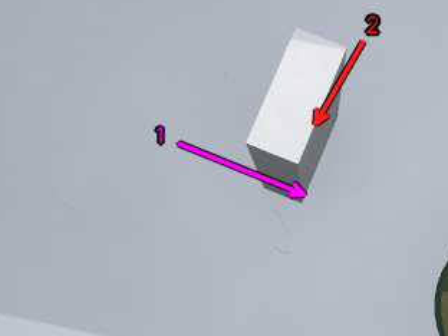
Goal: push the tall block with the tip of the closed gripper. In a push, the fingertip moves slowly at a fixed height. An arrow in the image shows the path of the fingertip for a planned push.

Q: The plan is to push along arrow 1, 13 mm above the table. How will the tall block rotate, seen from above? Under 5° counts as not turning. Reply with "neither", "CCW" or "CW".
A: CCW
